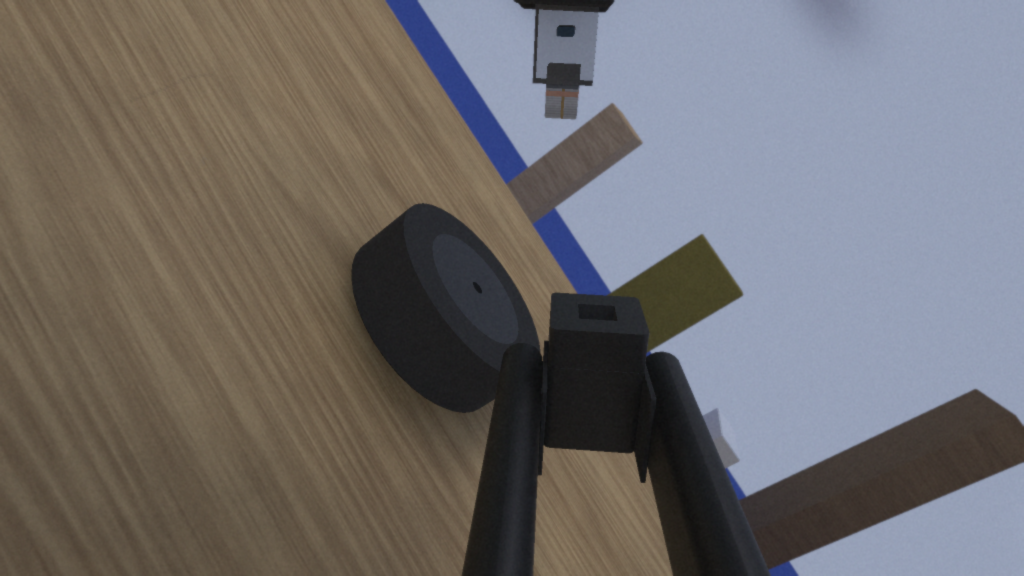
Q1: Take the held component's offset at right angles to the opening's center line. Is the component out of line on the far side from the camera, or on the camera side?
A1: On the far side from the camera, 21 mm.
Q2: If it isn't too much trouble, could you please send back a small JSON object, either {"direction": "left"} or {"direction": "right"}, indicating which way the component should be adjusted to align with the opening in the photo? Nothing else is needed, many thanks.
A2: {"direction": "right"}
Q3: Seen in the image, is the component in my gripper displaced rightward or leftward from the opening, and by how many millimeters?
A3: Leftward, 9 mm
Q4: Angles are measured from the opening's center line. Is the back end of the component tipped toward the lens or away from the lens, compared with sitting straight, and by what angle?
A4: Toward the lens, 5°
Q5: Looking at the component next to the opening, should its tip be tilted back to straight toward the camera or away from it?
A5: Its tip should be tilted back toward the camera.
